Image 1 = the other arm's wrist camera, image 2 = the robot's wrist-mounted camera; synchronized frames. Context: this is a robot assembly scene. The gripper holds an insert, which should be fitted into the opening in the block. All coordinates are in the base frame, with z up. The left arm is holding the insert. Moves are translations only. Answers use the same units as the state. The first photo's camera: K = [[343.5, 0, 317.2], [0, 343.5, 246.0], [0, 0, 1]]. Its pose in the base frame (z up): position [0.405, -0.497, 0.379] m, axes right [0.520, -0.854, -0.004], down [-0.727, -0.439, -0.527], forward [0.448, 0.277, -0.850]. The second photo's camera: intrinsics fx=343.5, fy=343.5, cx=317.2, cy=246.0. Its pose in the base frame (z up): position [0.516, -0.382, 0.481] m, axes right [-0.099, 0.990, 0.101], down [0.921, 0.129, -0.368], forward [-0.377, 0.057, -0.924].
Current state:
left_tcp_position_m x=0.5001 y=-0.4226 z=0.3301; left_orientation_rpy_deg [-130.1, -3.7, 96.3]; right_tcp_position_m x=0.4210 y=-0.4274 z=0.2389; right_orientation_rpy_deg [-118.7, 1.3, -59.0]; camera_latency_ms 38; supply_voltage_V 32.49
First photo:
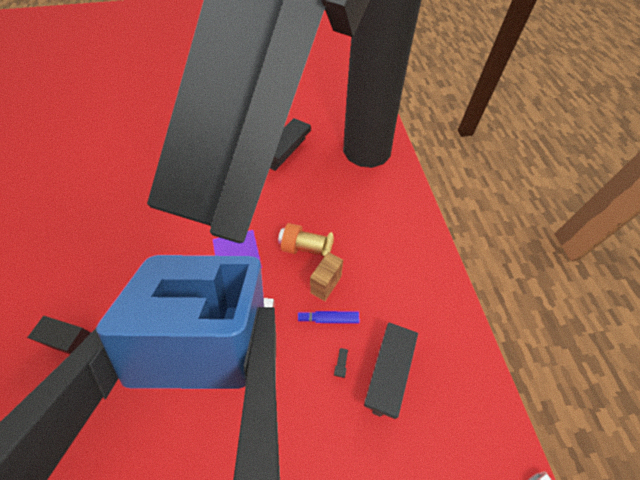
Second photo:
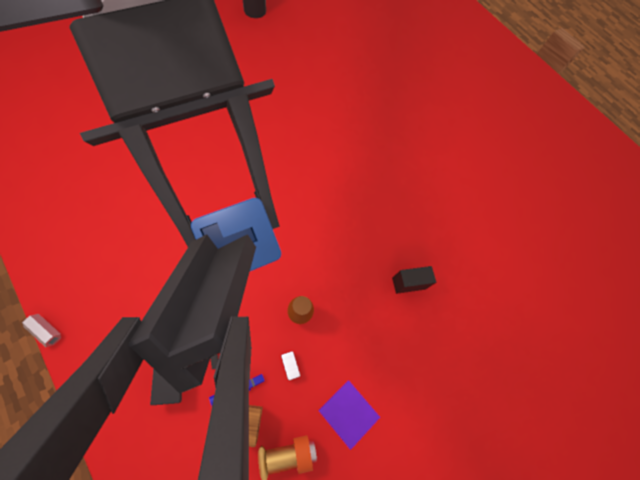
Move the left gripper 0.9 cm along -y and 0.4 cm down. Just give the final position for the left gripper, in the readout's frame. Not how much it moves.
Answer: x=0.5001 y=-0.4316 z=0.3261
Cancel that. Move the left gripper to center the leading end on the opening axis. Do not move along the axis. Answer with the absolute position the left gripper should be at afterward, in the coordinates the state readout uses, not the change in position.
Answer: x=0.4962 y=-0.4210 z=0.3314
